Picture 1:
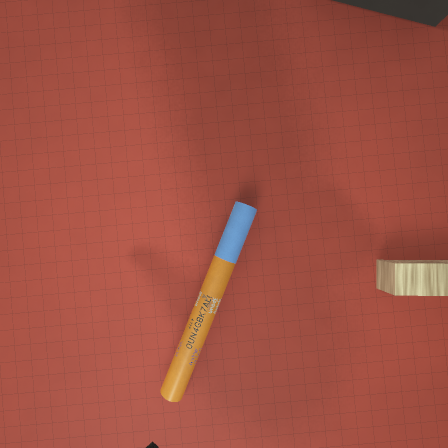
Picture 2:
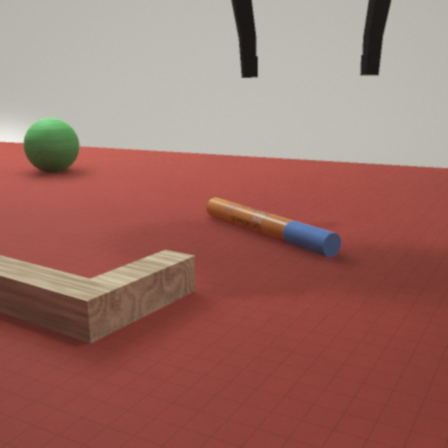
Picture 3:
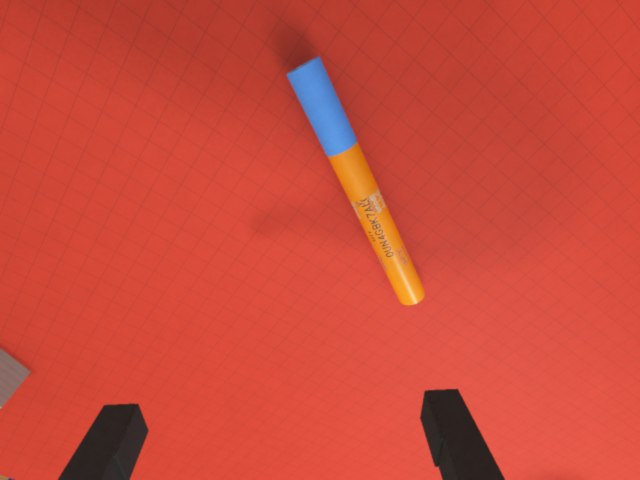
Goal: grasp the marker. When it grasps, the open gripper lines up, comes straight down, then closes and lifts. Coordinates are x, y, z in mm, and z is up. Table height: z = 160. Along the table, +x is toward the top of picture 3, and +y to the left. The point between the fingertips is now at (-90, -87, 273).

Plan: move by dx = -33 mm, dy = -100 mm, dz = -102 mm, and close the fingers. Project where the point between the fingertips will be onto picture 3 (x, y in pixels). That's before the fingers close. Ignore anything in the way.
(465, 288)

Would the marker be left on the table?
Yes
